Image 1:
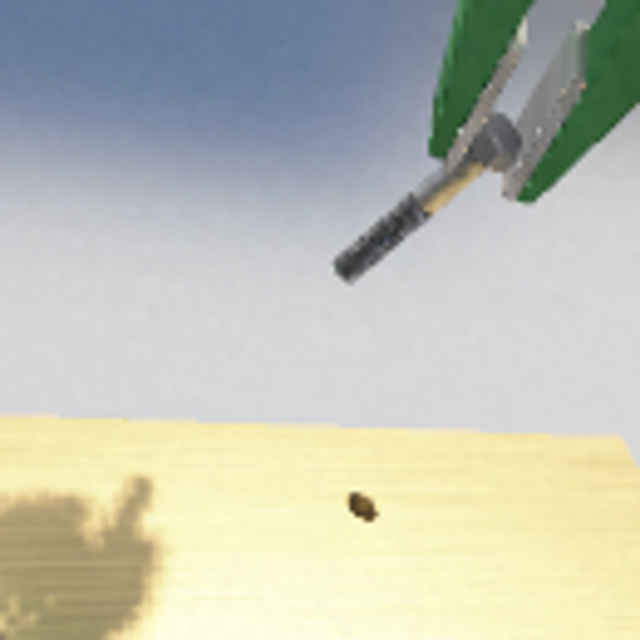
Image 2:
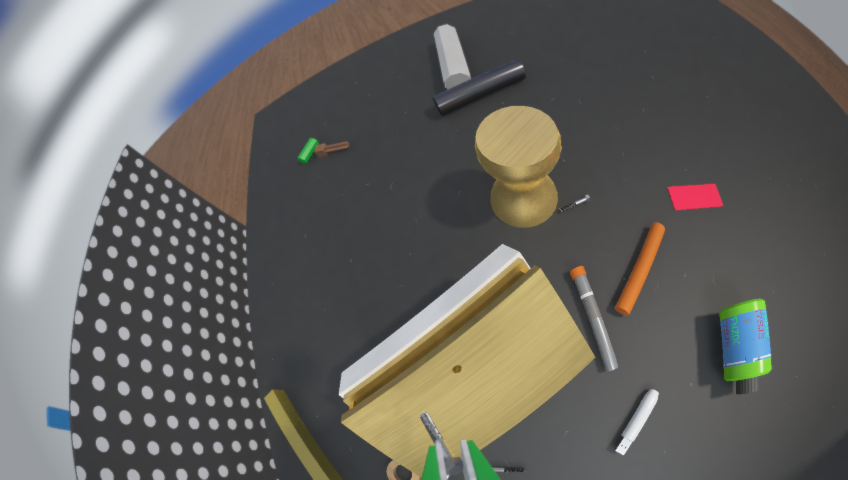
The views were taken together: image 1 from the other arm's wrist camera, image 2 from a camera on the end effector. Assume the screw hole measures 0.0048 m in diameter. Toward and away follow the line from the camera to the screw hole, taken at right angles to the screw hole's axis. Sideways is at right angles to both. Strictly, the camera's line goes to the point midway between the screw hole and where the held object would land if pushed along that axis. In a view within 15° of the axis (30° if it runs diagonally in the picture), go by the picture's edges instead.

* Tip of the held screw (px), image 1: (344, 270)
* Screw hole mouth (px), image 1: (362, 506)
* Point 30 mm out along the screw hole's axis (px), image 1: (473, 369)
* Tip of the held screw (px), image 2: (424, 415)
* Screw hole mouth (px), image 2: (457, 369)
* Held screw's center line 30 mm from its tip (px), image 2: (455, 468)
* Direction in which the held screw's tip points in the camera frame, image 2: [-0.34, -0.19, 0.92]
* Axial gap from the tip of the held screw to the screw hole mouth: 32 mm
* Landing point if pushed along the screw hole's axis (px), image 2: (414, 373)
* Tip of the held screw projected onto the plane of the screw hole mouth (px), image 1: (232, 428)
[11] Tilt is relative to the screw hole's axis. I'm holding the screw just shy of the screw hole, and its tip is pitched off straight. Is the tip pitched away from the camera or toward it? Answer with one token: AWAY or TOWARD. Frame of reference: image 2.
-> TOWARD
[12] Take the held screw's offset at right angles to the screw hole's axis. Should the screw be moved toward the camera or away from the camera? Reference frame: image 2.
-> away from the camera
